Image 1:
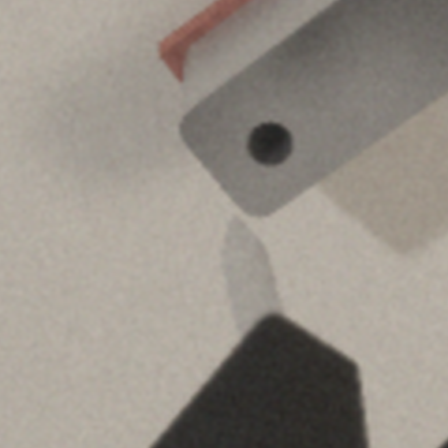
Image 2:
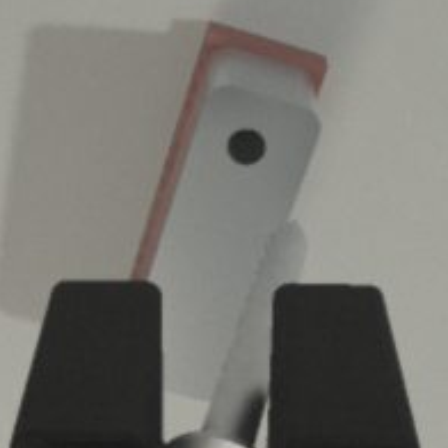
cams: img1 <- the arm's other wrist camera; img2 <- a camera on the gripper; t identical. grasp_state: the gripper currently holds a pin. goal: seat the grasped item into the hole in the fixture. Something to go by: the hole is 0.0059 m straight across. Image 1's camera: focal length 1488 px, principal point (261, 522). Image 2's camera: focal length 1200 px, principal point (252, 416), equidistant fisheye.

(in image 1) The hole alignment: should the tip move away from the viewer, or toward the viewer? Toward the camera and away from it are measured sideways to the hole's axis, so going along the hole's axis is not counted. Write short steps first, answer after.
Image 1: tip at (233, 217), hole at (270, 144)
Image 2: tip at (295, 221), hole at (246, 147)
Let g be the gap along the axis, d the offset away from image 1's camera, and s the offset to the right in image 1
s ≈ -4.6 mm
In image 1 it looks 7.6 mm out along the axis: 0.41 g + 0.91 d + 0.03 s = 7.6
In image 2 it looks 9.9 mm out along the axis: 0.34 g - 0.78 d + 0.53 s = 9.9
Solving: g = 27.4 mm, d = -3.9 mm
=> away
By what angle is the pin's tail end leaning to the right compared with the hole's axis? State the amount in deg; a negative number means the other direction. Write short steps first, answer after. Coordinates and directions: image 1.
Tip at (233, 217)
10 mm back along its center line: (246, 268)
If it were straight, that would be at (233, 260)
The difference has a component of 12.7 px to the right
At about 9.44 px/mm, that's 12.7 / 9.44 = 1.3 mm
Its tail end leans asin(1.3 / 10) = 7° that way, so its tip points to the left
=> 7
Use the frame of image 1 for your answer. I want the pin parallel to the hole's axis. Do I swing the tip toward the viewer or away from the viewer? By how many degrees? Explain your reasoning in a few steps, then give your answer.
If it were straight, the pin would be seen about 27° from end-on
It's seen about 33° from end-on
Its tail end leans 33 - 27 = 6° away from the viewer, so its tip points toward the viewer
=> 6 degrees away
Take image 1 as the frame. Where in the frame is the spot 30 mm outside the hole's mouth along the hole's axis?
(276, 256)
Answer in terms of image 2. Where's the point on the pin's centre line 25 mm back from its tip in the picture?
(267, 308)
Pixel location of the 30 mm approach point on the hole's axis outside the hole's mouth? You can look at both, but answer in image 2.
(249, 226)
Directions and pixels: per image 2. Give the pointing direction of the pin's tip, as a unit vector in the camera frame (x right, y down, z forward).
[0.15, -0.53, 0.83]
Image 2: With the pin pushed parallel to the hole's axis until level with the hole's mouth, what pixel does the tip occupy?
(285, 148)
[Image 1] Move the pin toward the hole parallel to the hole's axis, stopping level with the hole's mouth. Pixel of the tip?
(232, 117)
